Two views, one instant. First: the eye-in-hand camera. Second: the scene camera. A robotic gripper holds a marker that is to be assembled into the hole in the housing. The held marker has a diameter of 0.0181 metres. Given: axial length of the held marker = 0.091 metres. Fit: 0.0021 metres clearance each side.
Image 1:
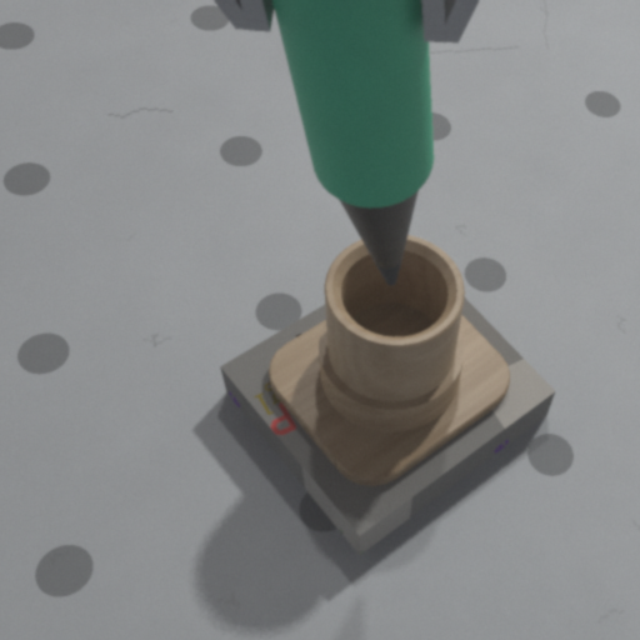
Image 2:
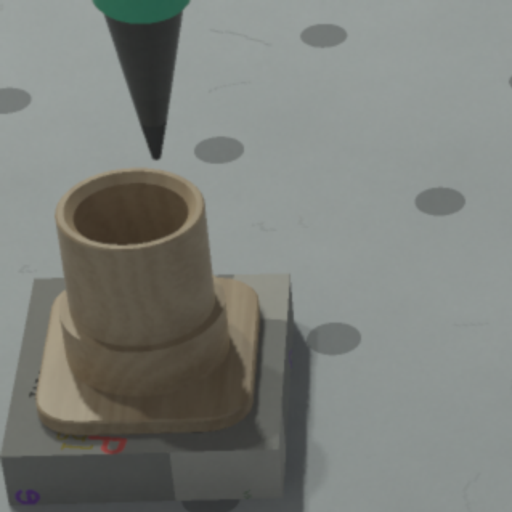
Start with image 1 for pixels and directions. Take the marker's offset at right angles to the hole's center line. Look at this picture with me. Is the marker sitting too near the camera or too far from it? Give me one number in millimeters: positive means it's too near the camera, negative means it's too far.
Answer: +10.2 mm
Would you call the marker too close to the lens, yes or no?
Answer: Yes
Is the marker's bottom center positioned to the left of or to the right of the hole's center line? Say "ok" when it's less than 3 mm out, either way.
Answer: ok
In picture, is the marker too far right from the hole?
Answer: No
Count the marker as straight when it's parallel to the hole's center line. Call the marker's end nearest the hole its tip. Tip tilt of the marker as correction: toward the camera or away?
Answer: As correction, the tip should be tilted 7.6° toward the camera.
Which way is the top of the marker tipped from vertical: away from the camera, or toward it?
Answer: toward
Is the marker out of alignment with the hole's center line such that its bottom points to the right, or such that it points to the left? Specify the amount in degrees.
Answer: right, 5.0°
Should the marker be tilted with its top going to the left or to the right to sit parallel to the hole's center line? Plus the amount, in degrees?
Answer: right, 5.0°
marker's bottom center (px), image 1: (391, 281)
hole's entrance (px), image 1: (395, 287)
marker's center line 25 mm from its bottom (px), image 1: (381, 209)
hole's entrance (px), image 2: (130, 207)
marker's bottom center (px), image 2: (156, 157)
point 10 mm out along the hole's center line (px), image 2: (124, 164)
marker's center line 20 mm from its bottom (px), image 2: (149, 76)
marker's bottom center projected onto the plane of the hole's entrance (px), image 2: (164, 227)
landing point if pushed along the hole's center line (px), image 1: (389, 328)
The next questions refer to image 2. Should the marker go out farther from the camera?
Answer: Yes
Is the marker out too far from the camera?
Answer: No
